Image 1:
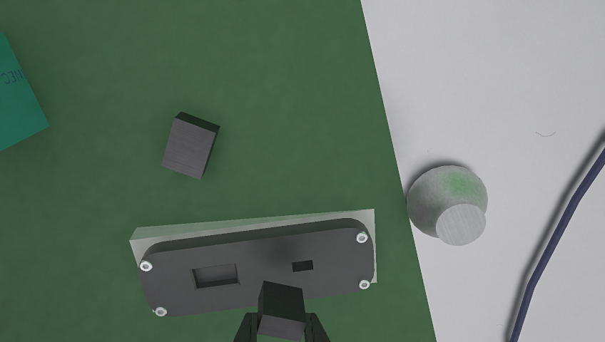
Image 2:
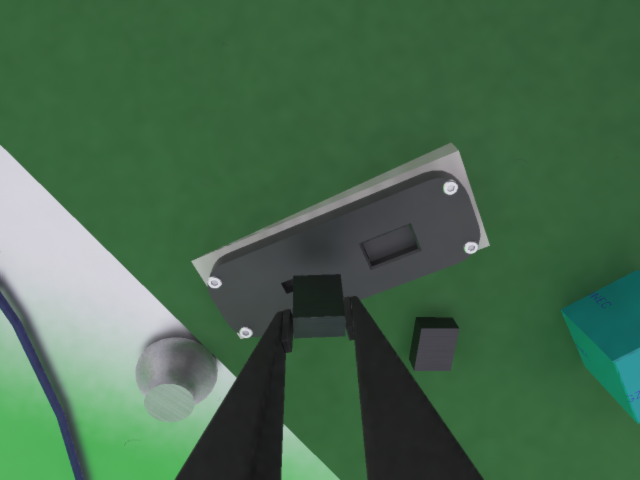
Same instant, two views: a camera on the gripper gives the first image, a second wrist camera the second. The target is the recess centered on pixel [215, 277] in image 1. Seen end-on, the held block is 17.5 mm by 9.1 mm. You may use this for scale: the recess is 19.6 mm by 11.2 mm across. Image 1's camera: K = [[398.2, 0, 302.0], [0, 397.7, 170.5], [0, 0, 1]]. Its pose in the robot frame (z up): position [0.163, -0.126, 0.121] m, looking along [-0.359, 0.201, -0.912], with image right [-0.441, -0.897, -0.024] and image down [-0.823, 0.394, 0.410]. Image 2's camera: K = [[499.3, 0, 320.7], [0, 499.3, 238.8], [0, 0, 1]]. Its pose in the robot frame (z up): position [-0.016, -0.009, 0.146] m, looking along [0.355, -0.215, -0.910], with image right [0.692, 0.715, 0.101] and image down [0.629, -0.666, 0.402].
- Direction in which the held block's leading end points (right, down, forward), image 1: [-0.08, -0.29, 0.95]
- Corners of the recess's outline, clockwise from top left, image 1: [191, 270], [234, 265], [238, 284], [196, 289]
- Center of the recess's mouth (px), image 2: [390, 247]
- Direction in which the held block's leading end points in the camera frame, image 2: [-0.04, -0.54, 0.84]
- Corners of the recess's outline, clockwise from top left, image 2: [361, 244], [409, 225], [418, 249], [372, 267]

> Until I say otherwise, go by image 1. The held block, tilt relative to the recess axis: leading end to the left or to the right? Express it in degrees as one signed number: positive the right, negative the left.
0

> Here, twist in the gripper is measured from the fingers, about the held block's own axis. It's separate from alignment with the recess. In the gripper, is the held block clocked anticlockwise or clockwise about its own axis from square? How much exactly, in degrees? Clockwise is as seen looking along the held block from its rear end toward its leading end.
12° clockwise

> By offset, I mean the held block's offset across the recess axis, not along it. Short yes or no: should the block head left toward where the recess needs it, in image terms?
Yes

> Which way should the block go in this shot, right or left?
It should go left.
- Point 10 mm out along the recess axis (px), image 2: [394, 259]
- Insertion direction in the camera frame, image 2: [-0.01, -0.44, 0.90]
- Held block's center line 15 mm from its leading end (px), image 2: [318, 311]

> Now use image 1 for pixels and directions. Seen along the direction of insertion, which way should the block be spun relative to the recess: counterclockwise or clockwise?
It should be spun counterclockwise.

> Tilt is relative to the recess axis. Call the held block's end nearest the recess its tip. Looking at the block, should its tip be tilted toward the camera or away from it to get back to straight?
toward
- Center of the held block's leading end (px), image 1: [280, 293]
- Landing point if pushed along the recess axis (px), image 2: [317, 267]
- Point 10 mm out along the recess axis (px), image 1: [212, 292]
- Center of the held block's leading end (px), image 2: [317, 284]
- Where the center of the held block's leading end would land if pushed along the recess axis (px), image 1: [279, 274]
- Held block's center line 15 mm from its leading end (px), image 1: [281, 314]
